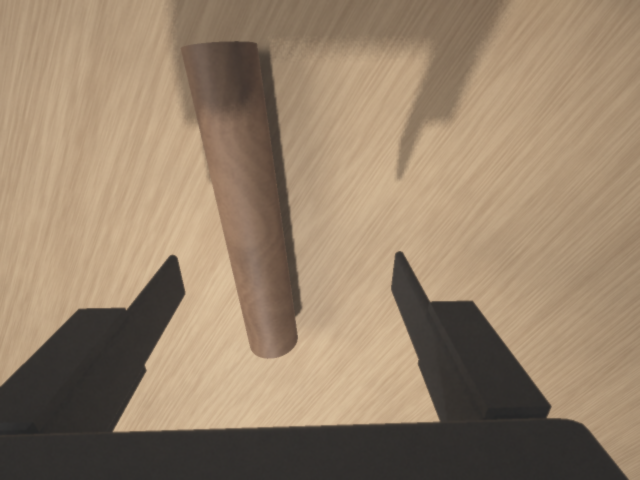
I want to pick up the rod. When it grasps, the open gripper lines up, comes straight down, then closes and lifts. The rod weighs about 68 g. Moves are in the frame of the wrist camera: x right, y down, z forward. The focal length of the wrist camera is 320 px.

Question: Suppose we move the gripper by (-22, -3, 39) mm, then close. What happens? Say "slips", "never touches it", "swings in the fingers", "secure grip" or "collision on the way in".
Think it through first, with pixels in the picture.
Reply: Open fingertips: (172, 261) and (337, 259)
Their height above the table: 12 mm
Way in: clear.
The fingers overlap it by 19 mm from their tips.
Width at the pads: 30 mm
Once gripped, the pads press on it head-on.
Weight: about 68 g
Center of mass: (252, 224), 23 mm horizontally from the middle of where it's gripped
The pads can hold that.
Answer: secure grip

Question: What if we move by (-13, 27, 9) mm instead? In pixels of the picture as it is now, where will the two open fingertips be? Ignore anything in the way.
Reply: (162, 330) and (359, 325)

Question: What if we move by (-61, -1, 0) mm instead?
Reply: (42, 272) and (254, 268)

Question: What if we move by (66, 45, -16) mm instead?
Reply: (335, 397) and (569, 390)

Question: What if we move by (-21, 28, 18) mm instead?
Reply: (156, 327) and (342, 323)

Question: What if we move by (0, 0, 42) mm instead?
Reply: (214, 266) and (375, 264)

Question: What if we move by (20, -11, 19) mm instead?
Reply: (240, 248) and (424, 246)
